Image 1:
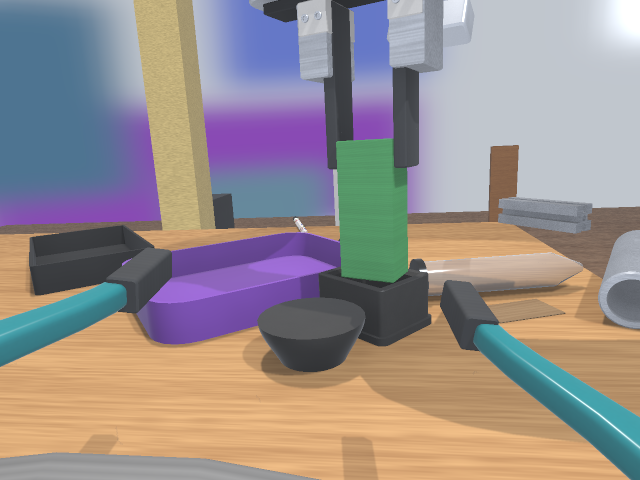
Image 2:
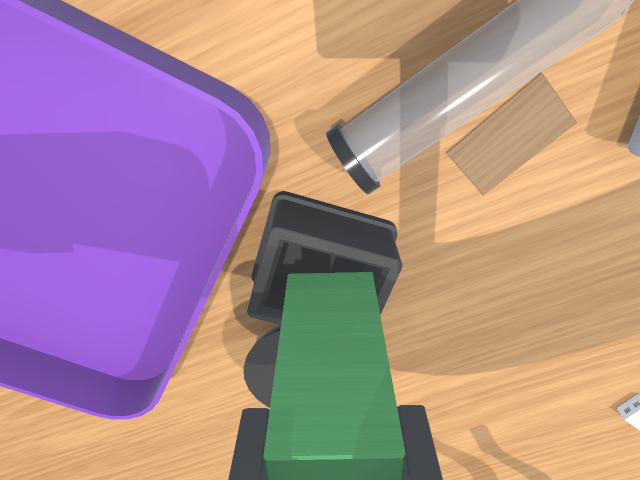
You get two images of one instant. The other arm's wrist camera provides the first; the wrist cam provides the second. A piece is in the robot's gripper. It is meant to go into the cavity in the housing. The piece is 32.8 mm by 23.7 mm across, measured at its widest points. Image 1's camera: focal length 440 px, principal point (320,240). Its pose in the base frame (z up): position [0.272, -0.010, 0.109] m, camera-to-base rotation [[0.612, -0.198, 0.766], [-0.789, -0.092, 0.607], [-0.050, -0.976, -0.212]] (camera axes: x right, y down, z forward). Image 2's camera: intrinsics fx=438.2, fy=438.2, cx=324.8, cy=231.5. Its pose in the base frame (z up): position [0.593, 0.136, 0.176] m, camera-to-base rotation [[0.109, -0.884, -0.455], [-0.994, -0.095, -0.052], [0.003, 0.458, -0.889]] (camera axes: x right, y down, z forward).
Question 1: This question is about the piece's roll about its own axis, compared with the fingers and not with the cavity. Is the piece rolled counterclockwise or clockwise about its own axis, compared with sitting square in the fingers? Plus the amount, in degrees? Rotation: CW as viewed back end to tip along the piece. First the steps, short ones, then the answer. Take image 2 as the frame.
Across its tip, its midline runs from (291,297) to (370,296)
Square in the fingers, that would run from (291,297) to (370,296)
So it's rolled about 0°
So: 0°
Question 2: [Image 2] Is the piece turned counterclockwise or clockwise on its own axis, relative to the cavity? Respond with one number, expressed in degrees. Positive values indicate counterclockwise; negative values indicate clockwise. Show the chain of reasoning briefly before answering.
Across its tip, its midline runs from (291,297) to (370,296)
Matched to the cavity, that would run from (292,287) to (367,306)
So it's rolled about 19° counterclockwise
So: 19
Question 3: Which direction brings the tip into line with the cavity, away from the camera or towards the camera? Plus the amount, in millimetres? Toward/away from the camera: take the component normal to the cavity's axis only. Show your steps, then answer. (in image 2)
Image 2: tip at (330,296), cavity at (322,290)
Image 1: tip at (375,274), cavity at (372,273)
Let g be the gap along the axis, d the offset away from image 2's camera, and s the offset to the right in image 2
s ≈ 3.2 mm
In image 2 it looks 2.6 mm out along the axis: 0.57 g + 0.82 d - 0.01 s = 2.6
In image 1 it looks -0.8 mm out along the axis: 0.96 g - 0.26 d - 0.12 s = -0.8
Solving: g = 0.4 mm, d = 3.0 mm
So: 3.0 mm towards
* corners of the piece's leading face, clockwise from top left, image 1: (342,277), (359,267), (406,272), (393,283)
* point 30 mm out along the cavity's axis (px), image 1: (370,224)
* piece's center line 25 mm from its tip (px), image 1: (374,233)
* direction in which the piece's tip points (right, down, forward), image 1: [0.05, 0.98, 0.21]
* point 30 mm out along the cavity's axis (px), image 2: (322,341)
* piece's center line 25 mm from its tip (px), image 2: (331,338)
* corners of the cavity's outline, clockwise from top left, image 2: (283,244), (383,271), (357,331), (264,308)
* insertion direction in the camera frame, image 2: [0.00, -0.46, 0.89]
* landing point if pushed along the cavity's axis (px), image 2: (330,296)
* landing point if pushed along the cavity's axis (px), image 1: (375,275)
